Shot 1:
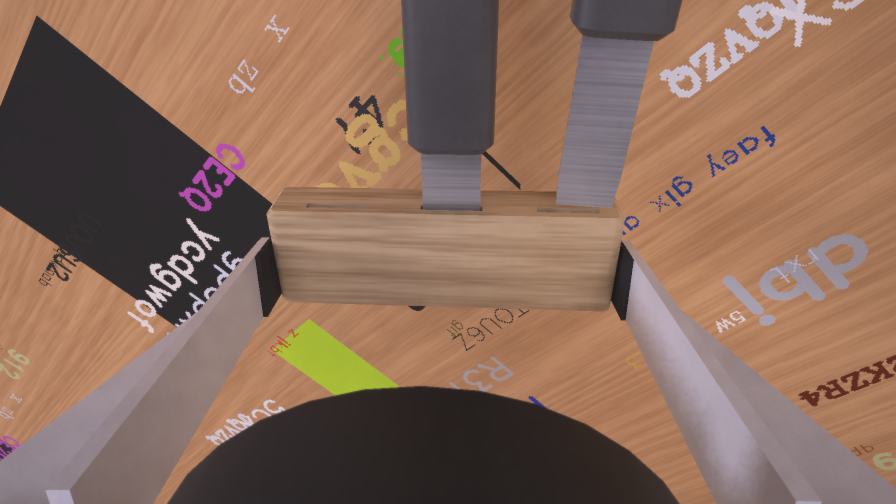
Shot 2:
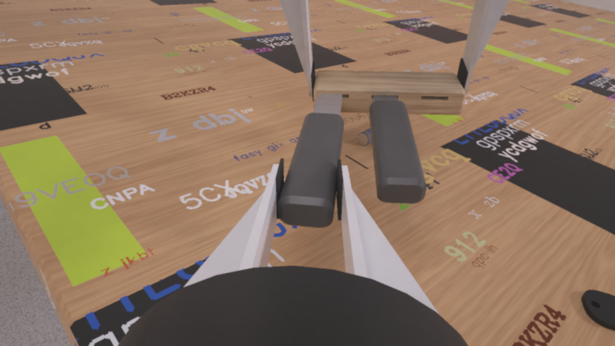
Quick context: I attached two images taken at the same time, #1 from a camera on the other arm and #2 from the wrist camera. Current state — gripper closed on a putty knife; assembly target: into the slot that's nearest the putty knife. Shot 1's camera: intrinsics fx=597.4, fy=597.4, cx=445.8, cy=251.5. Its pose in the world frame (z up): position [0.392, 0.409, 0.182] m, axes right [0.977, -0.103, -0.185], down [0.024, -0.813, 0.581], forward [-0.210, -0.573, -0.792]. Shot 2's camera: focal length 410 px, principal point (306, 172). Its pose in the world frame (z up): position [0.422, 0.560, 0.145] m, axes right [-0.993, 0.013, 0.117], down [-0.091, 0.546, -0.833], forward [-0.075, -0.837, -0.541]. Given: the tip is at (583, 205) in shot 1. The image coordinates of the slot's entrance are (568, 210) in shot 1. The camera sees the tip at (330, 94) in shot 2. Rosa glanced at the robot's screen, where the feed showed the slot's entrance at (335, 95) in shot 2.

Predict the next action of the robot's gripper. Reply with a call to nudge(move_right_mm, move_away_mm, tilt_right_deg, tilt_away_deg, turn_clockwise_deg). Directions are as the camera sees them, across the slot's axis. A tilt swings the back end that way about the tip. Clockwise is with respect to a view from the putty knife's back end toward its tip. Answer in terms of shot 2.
nudge(3.1, 2.3, 3, 4, -1)

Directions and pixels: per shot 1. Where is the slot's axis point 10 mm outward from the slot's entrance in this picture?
(572, 173)

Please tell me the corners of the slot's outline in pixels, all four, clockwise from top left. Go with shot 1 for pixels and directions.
(536, 207), (599, 208), (600, 213), (537, 212)

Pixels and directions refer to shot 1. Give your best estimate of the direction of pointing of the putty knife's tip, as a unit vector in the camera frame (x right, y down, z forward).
[-0.04, 0.80, 0.59]

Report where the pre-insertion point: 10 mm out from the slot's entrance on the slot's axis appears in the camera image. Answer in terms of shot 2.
(335, 103)

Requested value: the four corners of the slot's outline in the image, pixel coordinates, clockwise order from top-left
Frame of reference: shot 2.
(322, 93), (349, 94), (348, 97), (322, 97)

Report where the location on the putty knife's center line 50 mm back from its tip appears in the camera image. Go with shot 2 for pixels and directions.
(322, 132)

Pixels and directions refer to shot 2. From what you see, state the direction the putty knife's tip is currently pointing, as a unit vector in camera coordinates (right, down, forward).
[0.13, -0.53, 0.84]

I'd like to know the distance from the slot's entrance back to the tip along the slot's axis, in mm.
2.7 mm

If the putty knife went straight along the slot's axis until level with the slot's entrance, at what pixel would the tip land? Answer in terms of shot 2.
(330, 92)

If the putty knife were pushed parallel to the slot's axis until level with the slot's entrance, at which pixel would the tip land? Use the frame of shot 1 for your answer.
(582, 215)

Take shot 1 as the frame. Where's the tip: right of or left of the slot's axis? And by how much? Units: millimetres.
Right, 3.4 mm

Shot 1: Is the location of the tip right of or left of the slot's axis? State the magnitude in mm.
Right, 3.4 mm
